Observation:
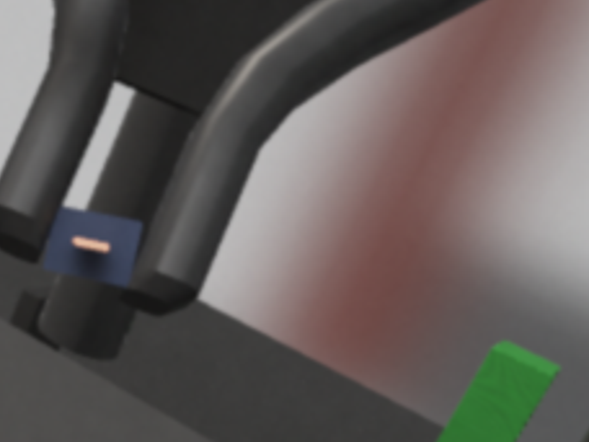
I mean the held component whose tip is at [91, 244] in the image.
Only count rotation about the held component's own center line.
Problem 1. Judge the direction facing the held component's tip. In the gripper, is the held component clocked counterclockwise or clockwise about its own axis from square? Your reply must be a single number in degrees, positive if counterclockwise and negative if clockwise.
11
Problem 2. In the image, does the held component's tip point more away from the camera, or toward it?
toward
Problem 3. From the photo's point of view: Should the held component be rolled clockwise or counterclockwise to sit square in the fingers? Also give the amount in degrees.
clockwise, 11°
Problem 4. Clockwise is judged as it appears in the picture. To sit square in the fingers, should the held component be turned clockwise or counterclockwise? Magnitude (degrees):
clockwise, 11°
